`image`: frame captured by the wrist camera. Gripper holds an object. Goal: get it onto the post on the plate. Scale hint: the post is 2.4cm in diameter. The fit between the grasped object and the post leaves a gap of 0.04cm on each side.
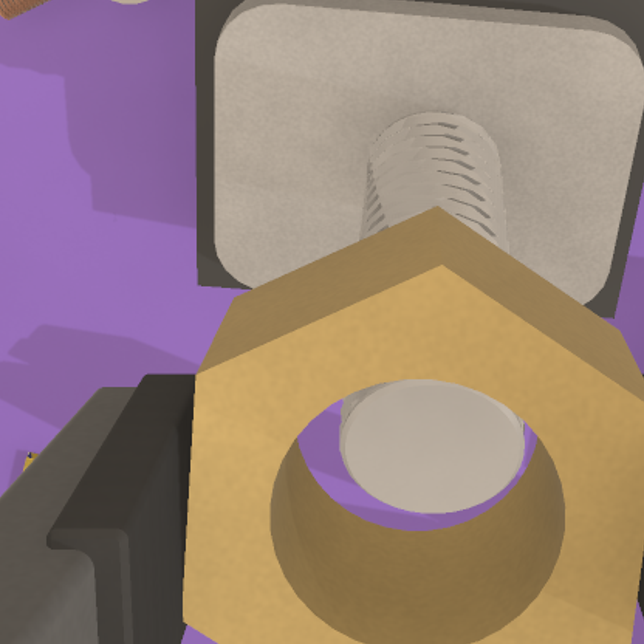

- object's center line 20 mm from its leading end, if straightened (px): [413, 581]
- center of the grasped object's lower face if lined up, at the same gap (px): [431, 571]
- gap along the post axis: 1.82 cm
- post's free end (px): [432, 451]

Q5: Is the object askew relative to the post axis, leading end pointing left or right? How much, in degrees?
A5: left, 0.8 deg

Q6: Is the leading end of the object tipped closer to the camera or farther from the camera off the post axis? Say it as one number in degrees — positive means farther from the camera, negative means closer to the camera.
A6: 19.3

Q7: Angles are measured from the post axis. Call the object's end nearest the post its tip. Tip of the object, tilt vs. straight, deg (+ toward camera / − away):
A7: -19.3°
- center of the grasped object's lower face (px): [417, 417]
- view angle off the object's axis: 23.9 deg
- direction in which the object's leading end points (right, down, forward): [0.00, -0.18, 0.98]
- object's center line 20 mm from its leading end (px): [417, 516]
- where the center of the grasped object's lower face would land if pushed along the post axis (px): [419, 306]
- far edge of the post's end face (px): [431, 513]

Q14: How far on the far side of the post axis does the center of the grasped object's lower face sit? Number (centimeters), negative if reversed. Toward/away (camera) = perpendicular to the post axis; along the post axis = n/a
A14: -2.27

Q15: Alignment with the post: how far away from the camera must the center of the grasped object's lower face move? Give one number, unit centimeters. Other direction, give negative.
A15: 2.27
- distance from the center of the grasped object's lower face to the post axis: 2.27 cm
